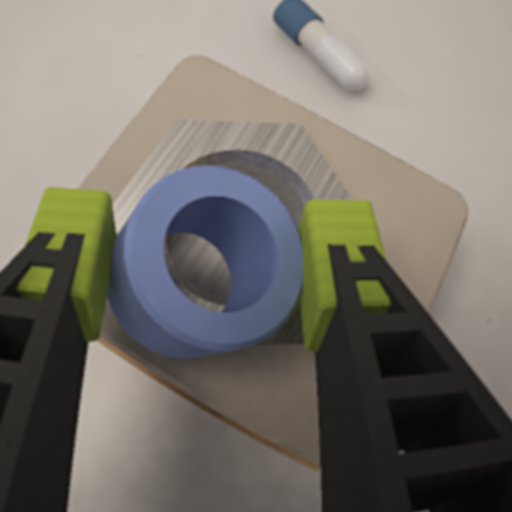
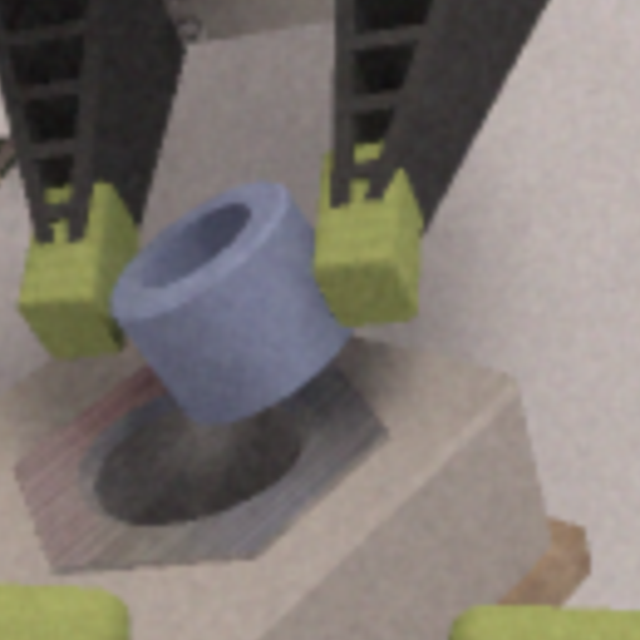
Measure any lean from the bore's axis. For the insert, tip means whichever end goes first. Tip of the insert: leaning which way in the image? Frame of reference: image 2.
Right
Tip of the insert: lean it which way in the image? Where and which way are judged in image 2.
Left
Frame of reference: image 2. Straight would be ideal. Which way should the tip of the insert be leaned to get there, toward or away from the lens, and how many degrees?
Away from the lens, 6°
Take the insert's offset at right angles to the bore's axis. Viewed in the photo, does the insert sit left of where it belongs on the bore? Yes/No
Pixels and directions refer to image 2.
No
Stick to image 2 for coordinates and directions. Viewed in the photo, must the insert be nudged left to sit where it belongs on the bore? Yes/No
Yes
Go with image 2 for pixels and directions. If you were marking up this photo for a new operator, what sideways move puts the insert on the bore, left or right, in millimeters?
Left, 13.2 mm
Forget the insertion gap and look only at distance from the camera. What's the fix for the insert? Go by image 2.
Move it toward the camera.
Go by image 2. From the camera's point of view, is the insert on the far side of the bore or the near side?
The far side
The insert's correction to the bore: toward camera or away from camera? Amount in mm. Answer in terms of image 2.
Toward camera, 7.8 mm.
